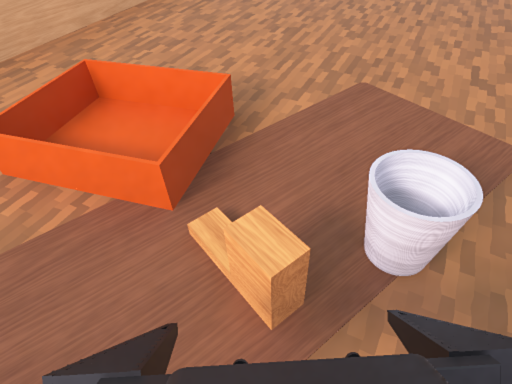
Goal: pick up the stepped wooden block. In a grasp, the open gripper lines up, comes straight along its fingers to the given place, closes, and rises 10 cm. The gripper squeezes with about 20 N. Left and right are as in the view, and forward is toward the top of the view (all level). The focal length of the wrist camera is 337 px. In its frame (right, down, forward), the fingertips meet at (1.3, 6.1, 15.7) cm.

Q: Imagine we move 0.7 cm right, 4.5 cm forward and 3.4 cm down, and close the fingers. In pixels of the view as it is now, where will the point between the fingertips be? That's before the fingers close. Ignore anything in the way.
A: (288, 276)

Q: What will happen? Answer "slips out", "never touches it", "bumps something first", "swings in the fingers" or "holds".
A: slips out

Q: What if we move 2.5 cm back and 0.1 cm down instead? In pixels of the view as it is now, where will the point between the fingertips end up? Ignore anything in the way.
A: (286, 382)

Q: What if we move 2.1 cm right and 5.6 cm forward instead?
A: (313, 228)

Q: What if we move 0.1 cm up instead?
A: (282, 321)

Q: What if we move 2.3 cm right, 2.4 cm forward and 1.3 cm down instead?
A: (321, 287)

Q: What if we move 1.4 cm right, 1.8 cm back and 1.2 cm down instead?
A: (316, 372)

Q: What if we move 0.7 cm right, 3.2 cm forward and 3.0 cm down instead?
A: (290, 291)

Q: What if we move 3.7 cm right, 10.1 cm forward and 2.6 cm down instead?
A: (324, 203)

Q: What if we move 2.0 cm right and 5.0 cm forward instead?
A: (313, 235)
